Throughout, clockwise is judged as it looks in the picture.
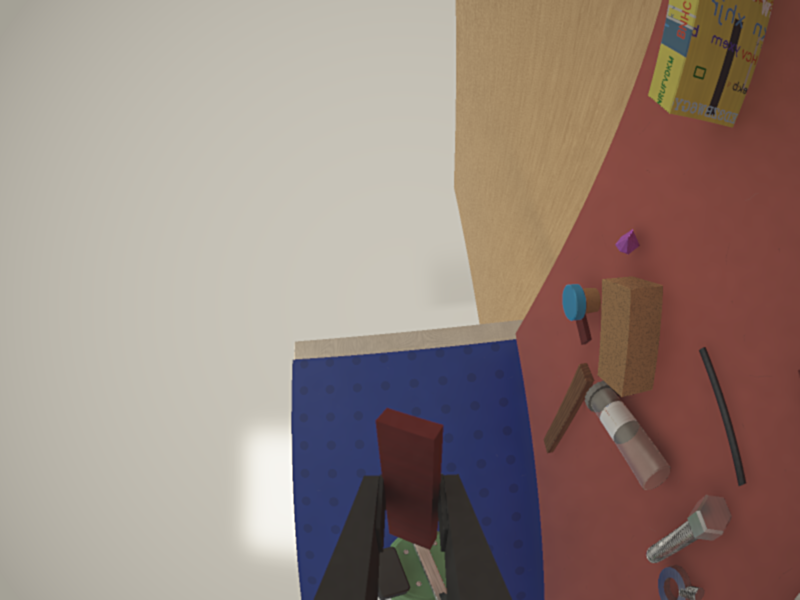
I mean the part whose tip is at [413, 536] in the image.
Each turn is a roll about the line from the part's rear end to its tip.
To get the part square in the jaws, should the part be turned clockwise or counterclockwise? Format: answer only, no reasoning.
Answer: counterclockwise
